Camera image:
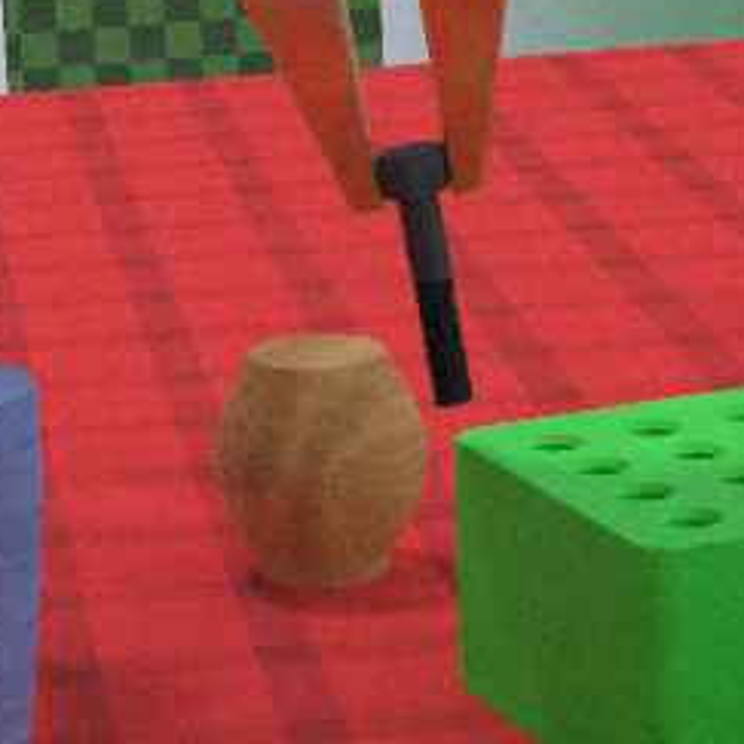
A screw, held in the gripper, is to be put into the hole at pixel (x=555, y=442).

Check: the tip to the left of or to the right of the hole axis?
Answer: left

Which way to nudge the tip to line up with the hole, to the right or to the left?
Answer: right

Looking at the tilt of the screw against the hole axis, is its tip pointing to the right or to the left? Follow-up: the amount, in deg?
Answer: 8° right
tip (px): [454, 400]
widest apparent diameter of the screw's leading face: 41 px
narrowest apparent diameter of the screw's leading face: 11 px
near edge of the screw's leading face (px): [454, 406]
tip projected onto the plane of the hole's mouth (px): [455, 444]
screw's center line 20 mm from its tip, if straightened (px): [450, 264]
